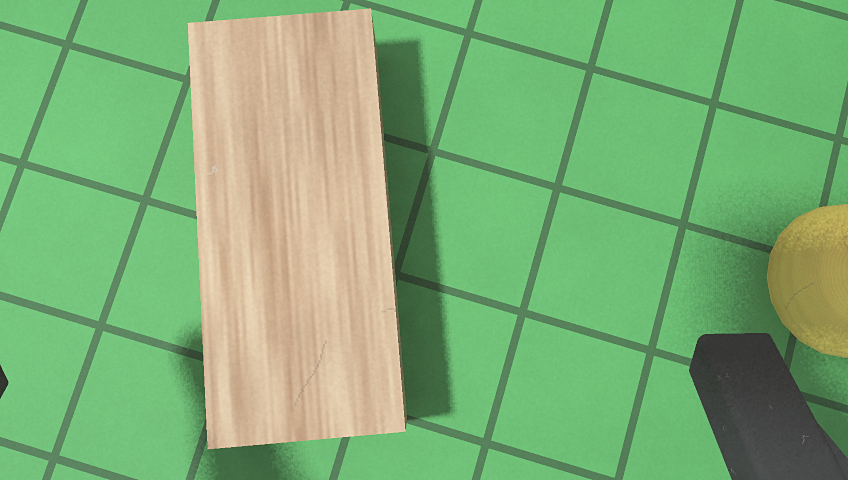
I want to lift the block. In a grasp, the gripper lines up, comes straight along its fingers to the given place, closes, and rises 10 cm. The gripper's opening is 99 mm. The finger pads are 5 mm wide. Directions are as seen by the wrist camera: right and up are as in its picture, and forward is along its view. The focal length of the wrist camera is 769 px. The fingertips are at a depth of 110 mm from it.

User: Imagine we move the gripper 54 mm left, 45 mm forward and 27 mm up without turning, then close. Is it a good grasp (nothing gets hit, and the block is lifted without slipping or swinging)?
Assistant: No

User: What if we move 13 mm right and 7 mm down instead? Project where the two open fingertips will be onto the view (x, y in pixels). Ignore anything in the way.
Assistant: (92, 415) and (780, 403)

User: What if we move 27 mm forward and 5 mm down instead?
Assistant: (84, 367) and (640, 357)

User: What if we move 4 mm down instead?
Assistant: (2, 394) and (692, 382)

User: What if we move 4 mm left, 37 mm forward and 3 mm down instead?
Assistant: (88, 348) and (604, 340)

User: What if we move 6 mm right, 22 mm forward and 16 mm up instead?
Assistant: (105, 250) and (679, 241)
